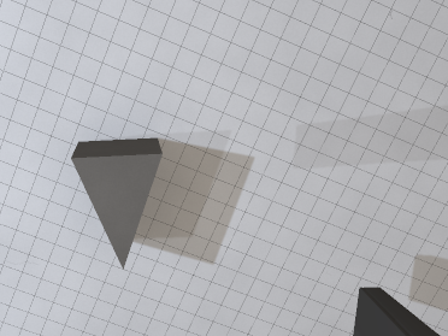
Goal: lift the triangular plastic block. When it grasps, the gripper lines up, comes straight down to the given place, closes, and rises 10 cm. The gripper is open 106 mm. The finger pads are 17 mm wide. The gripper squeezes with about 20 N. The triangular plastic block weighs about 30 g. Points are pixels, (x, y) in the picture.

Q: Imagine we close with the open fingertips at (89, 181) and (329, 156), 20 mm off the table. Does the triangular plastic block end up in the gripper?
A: No.
